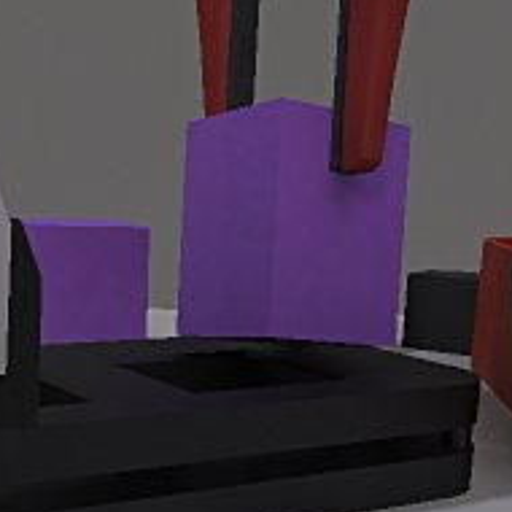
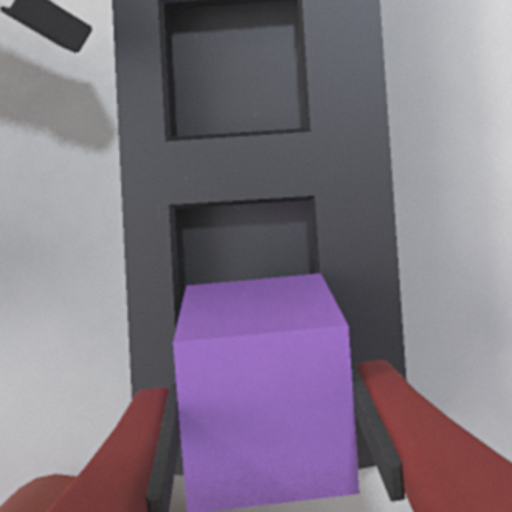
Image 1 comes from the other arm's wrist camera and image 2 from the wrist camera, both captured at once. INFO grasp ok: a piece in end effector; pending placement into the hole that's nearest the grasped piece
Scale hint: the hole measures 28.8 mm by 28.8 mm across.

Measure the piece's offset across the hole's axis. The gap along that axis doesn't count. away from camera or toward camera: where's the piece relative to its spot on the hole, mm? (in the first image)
away from camera, 10.1 mm
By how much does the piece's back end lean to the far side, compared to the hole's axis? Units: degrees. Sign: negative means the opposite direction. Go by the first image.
10
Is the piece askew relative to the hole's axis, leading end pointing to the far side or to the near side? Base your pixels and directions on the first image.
near side
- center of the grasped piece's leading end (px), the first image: (284,341)
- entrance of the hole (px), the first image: (223,368)
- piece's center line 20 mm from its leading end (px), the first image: (291,223)
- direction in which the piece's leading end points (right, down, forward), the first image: [-0.05, 0.99, 0.10]
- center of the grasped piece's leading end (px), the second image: (259,345)
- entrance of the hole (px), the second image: (245,274)
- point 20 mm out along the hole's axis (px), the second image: (231,287)
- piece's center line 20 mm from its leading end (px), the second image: (263,381)
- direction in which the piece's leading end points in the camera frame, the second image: [-0.08, -0.05, 1.00]
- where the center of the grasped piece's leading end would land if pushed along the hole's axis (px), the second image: (261,342)
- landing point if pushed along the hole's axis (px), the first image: (282,361)
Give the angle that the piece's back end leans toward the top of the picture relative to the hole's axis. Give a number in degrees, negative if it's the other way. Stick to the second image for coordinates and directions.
-6
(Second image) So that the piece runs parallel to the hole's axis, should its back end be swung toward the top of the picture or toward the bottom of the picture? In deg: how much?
6 degrees up
